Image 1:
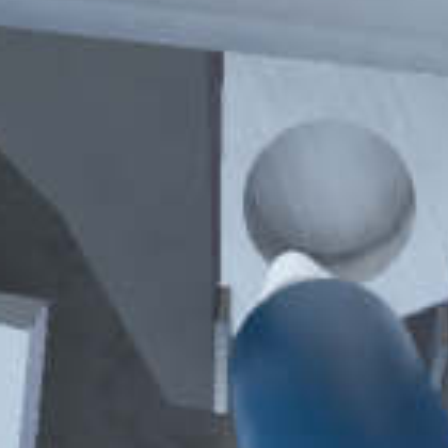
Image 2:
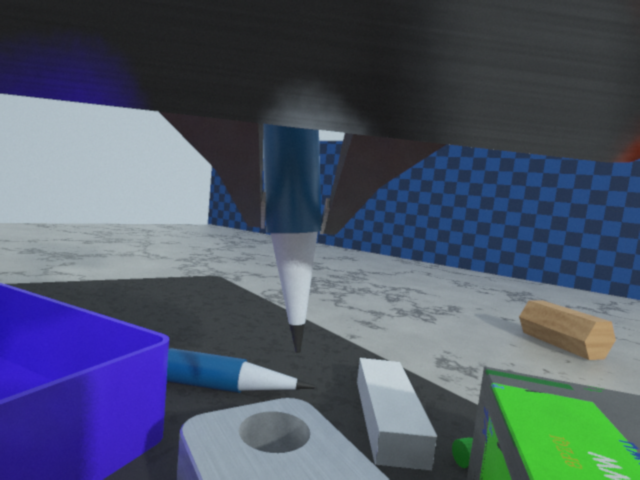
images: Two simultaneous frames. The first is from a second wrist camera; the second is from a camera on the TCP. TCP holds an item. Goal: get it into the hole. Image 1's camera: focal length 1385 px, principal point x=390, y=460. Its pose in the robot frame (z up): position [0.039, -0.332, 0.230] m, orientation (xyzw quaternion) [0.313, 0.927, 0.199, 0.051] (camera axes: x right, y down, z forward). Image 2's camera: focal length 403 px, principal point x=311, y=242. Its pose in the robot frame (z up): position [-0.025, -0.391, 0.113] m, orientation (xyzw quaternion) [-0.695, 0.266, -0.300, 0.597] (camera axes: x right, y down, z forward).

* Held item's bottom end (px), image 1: x=285, y=249
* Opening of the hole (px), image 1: x=329, y=206
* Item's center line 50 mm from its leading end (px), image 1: x=332, y=401
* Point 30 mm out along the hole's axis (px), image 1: x=327, y=261
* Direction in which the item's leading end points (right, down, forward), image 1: [-0.15, -0.42, 0.90]
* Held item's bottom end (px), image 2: x=298, y=351
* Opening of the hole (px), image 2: x=274, y=430
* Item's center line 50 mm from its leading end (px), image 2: x=293, y=205
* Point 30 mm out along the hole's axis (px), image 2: x=282, y=348
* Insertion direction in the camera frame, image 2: [-0.10, 0.99, 0.11]
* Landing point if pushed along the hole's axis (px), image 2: x=289, y=432
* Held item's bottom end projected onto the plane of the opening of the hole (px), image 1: x=293, y=196
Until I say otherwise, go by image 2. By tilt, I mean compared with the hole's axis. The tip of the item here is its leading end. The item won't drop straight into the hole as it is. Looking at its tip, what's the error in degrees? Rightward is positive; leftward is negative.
+7.3°
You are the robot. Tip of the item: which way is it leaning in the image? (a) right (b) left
a
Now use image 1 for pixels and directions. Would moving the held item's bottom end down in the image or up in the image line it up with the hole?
Down
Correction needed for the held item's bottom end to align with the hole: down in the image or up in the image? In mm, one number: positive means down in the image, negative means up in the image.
2
